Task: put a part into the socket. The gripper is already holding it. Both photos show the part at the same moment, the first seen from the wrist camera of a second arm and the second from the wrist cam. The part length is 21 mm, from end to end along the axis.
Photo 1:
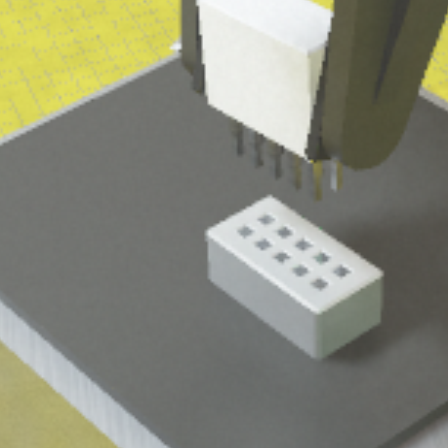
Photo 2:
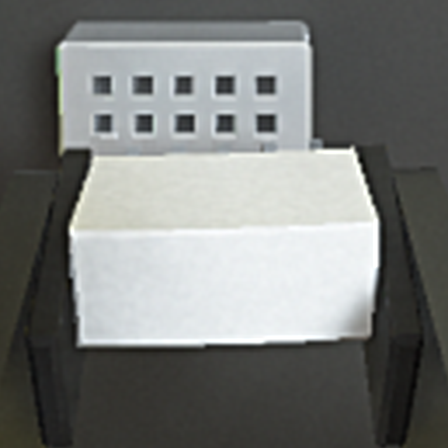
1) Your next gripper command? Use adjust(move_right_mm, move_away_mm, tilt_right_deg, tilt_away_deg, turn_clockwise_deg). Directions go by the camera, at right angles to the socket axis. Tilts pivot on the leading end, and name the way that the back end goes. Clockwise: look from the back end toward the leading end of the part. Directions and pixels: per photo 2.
adjust(-4.3, -1.9, -2, 0, 1)
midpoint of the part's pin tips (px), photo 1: (286, 170)
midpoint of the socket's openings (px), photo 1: (292, 249)
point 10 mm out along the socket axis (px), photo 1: (291, 184)
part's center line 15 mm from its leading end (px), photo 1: (280, 60)
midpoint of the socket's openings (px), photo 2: (183, 106)
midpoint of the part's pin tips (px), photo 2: (225, 170)
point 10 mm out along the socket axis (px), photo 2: (173, 144)
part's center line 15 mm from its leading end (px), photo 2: (225, 248)
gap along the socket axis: 8.7 mm
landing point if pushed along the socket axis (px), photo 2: (229, 135)
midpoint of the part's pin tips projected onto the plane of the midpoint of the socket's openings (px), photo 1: (288, 226)

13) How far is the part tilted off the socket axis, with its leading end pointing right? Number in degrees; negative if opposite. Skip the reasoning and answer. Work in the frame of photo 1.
2

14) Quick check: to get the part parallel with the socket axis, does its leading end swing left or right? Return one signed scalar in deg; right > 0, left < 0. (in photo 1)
-2
